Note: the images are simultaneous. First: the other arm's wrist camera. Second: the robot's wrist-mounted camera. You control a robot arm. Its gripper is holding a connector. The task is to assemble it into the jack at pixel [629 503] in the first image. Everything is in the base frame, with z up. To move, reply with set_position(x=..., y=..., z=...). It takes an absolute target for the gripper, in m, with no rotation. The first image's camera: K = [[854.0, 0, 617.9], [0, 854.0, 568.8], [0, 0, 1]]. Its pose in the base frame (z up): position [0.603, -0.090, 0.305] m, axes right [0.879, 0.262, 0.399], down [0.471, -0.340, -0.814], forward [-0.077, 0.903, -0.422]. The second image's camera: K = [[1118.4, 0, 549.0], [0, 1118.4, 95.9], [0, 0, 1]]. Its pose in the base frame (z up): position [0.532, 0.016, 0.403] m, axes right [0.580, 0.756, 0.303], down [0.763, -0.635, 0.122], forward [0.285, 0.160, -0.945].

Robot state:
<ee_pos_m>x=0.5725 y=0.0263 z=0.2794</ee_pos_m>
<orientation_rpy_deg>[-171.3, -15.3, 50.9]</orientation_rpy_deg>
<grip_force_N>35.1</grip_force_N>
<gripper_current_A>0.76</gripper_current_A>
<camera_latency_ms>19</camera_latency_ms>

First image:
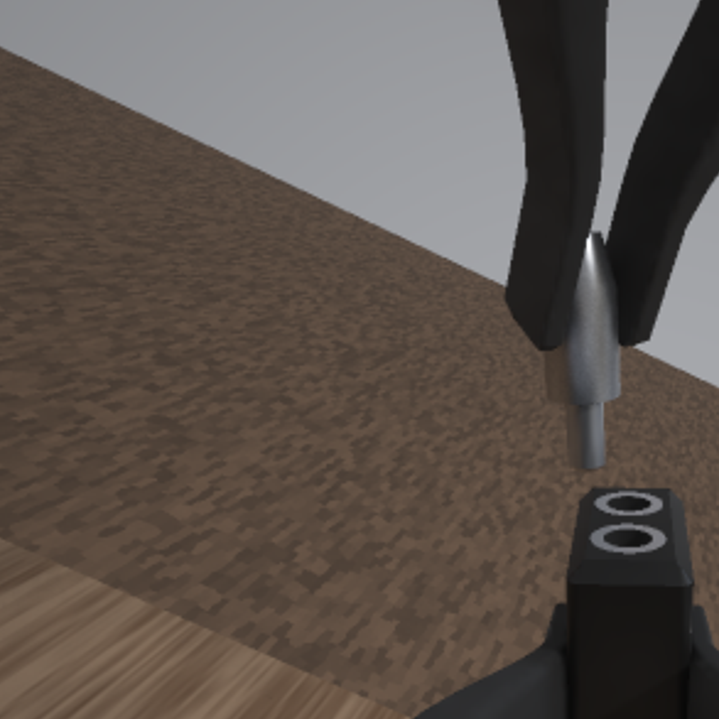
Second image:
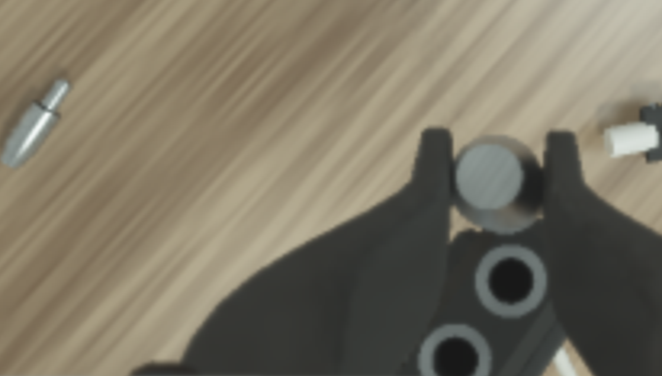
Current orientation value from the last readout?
[-171.3, -15.3, 50.9]
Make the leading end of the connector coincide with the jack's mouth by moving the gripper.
set_position(x=0.5812, y=0.0189, z=0.2803)
